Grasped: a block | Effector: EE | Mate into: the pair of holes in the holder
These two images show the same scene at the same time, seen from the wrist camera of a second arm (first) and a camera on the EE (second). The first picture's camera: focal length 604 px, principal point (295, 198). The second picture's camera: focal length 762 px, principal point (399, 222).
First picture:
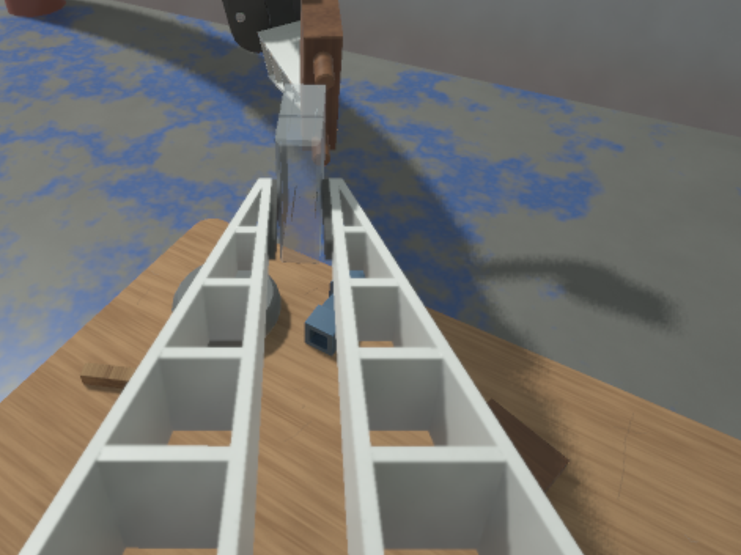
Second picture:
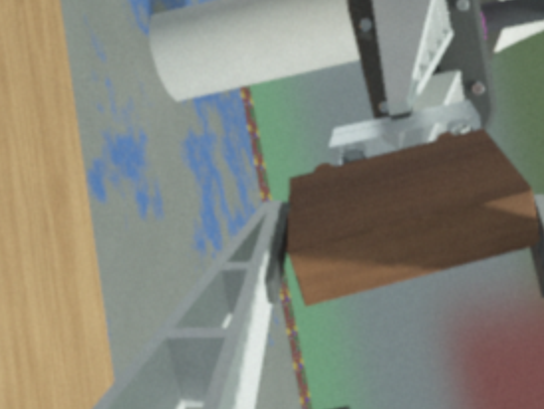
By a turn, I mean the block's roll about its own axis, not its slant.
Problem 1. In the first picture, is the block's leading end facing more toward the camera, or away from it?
toward
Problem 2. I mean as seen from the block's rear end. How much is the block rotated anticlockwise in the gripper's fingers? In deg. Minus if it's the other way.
11.4
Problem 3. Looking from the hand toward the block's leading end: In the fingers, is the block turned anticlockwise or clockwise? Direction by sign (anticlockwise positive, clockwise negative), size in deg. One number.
11.4
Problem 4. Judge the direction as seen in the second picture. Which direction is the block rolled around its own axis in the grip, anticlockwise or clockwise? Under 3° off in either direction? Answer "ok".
anticlockwise
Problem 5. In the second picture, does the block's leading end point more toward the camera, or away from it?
away
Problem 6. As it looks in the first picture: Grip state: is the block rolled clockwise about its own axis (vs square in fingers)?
yes
